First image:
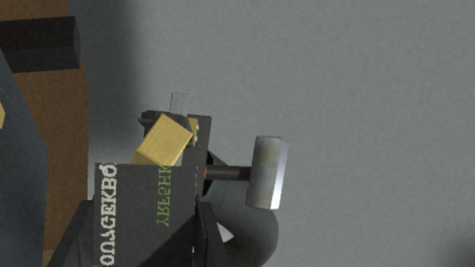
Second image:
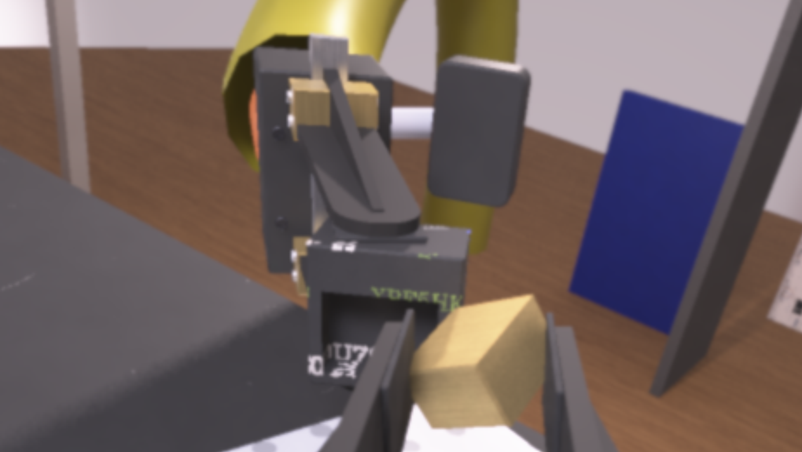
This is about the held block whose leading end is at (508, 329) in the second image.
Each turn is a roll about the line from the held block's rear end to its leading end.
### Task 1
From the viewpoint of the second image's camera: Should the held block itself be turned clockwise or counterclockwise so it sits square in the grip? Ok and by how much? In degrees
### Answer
30° clockwise

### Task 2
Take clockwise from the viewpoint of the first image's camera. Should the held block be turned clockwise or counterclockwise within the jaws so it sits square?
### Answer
Counterclockwise

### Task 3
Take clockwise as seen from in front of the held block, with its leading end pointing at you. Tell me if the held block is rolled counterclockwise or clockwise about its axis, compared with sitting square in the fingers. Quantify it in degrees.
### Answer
30° clockwise
